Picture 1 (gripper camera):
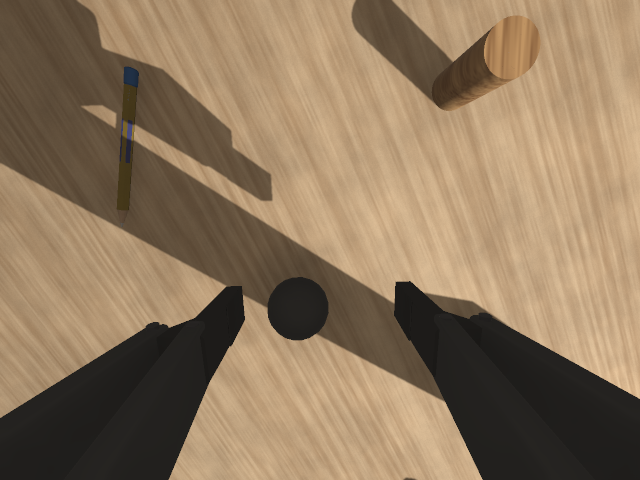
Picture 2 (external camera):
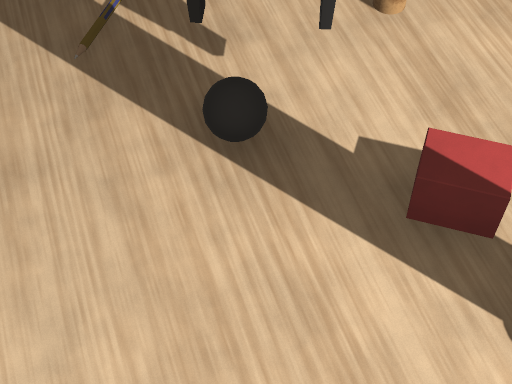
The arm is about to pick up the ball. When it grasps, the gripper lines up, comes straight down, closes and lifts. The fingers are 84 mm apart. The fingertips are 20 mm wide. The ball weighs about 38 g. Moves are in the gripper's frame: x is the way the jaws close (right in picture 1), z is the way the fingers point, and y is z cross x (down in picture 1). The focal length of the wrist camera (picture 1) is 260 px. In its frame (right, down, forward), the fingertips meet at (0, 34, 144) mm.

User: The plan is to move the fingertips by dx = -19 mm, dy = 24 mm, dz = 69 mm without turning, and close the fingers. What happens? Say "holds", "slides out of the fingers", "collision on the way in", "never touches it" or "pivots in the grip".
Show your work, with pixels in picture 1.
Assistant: Open fingertips: (246, 293) and (346, 290)
Their height above the table: 17 mm
Way in: clear.
The fingers overlap it by 33 mm from their tips.
Width at the pads: 48 mm
Once gripped, the pads press on it head-on.
Weight: about 38 g
Center of mass: (298, 307), 11 mm horizontally from the middle of where it's gripped
The pads can hold that.
Answer: holds

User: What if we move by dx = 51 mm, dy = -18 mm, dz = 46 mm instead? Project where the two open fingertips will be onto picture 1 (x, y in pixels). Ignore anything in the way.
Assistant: (330, 248) and (448, 245)
